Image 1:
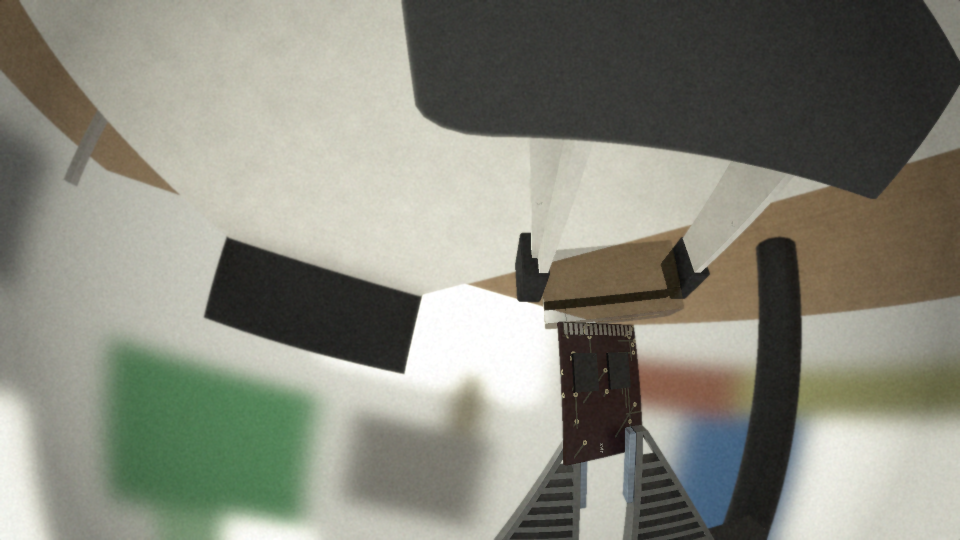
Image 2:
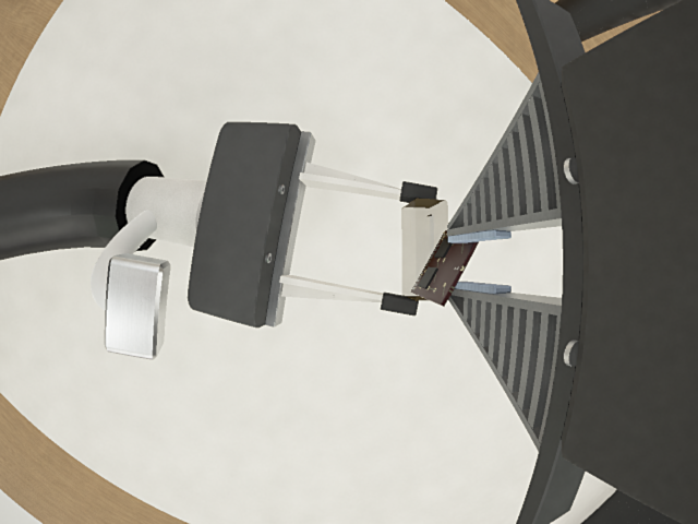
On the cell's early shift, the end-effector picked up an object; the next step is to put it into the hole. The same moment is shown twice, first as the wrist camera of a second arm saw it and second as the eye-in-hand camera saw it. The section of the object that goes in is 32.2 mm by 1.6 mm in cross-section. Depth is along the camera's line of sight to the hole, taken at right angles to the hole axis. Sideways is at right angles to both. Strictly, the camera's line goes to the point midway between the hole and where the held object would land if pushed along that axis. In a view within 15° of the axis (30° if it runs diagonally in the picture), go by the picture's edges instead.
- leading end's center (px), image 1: (598, 323)
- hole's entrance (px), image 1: (613, 320)
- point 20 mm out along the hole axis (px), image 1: (619, 379)
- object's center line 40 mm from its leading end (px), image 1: (606, 445)
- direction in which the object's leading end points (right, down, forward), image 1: [-0.01, -0.93, 0.37]
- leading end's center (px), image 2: (429, 261)
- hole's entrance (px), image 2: (432, 249)
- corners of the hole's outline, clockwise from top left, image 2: (430, 214), (434, 214), (434, 284), (430, 284)
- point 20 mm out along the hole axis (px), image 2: (450, 247)
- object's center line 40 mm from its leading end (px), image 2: (462, 262)
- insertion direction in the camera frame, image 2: [-0.11, 0.01, 0.99]
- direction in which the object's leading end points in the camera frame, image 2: [-0.03, -0.01, 1.00]
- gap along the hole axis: 0.0010 m
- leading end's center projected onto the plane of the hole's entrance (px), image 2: (428, 261)
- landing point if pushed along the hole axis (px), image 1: (598, 320)
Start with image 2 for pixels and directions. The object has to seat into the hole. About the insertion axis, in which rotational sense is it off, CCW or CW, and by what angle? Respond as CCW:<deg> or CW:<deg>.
CW:30
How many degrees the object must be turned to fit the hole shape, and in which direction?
30° counterclockwise
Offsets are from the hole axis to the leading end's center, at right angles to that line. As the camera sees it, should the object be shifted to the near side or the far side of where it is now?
the far side
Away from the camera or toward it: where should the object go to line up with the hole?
Away from it
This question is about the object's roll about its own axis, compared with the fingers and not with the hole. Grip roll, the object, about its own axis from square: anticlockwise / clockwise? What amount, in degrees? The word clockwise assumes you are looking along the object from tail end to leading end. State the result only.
clockwise, 30°
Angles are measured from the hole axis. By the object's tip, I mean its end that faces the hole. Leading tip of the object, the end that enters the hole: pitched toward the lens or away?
Away
